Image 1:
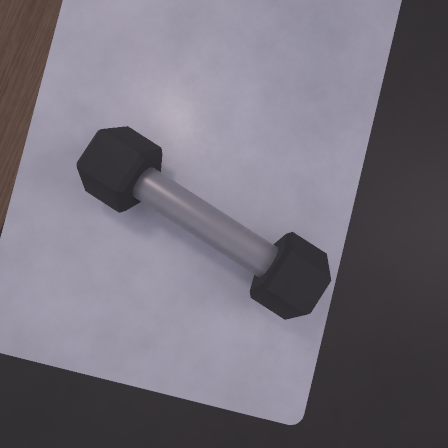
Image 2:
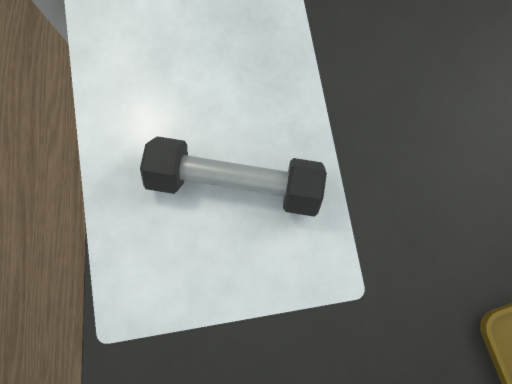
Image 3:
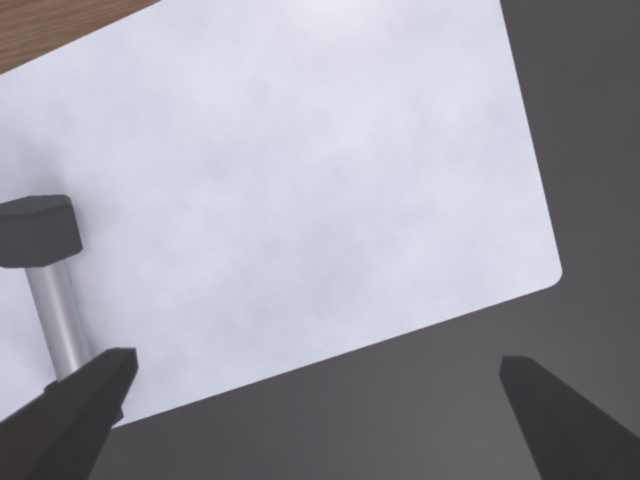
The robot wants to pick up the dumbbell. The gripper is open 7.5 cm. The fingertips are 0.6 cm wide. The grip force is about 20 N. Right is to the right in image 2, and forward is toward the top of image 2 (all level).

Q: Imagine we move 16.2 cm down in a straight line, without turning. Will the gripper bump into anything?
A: No
